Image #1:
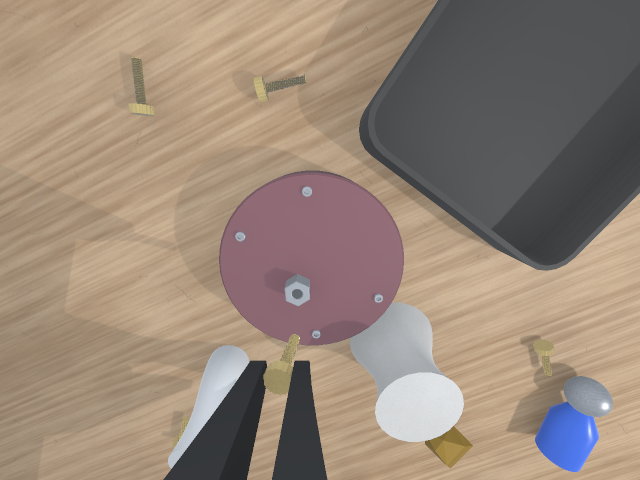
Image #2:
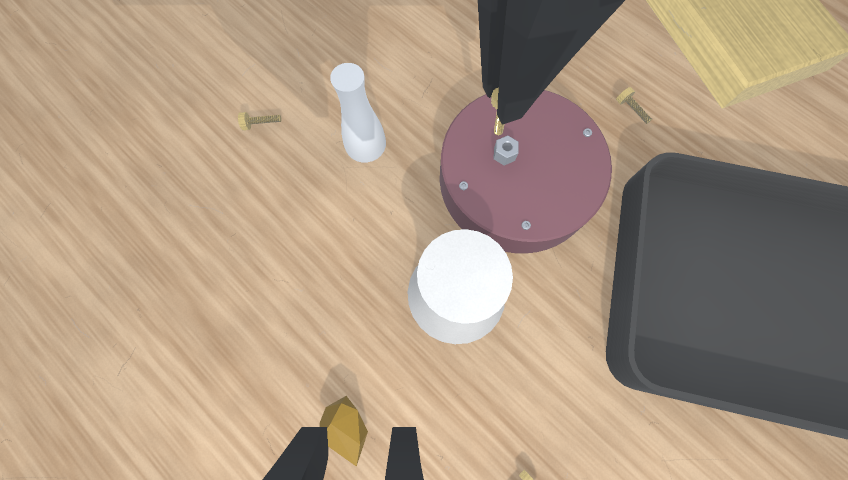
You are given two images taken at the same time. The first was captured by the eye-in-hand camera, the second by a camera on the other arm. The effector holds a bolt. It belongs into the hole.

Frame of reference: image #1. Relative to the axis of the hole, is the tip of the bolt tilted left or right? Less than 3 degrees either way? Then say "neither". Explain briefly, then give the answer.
Tip at (295, 338)
20 mm back along its center line: (279, 378)
If it were straight, that would be at (290, 379)
The difference has a component of 10.8 px left
At about 3.28 px/mm, that's 10.8 / 3.28 = 3.3 mm
Its back end leans asin(3.3 / 20) = 9° that way, so its tip points right
Answer: Right
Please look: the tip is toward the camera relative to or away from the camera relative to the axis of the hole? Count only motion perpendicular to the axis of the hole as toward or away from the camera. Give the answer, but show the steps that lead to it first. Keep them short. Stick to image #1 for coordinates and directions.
Image #1: tip at (295, 338), hole at (297, 294)
Image #2: tip at (498, 131), hole at (507, 146)
Let g be the gap along the axis, d the offset away from image #1's camera, and s the offset to the right in image #1
s ≈ 1.6 mm
In image #1 it looks 16.1 mm out along the axis: 0.47 g + 0.88 d - 0.01 s = 16.1
In image #2 it looks 4.4 mm out along the axis: 0.5 g - 0.49 d - 0.71 s = 4.4
Solving: g = 19.0 mm, d = 8.1 mm
Answer: Away
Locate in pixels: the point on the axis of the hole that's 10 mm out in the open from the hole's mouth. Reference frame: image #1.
(295, 306)
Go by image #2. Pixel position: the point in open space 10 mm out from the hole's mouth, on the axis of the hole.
(511, 135)
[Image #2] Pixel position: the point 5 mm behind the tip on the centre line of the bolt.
(499, 124)
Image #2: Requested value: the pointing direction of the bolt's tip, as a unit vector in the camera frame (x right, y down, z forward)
[0.05, 0.43, 0.90]
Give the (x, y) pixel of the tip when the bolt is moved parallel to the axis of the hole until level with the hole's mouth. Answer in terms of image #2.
(491, 152)
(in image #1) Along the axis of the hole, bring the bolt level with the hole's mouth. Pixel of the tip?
(298, 311)
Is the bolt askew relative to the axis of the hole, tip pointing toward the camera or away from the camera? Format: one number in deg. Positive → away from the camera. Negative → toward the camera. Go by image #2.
-8
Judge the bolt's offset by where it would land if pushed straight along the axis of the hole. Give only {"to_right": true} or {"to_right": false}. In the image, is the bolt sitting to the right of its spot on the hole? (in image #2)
{"to_right": false}
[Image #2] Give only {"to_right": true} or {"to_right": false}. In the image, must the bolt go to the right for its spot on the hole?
{"to_right": true}
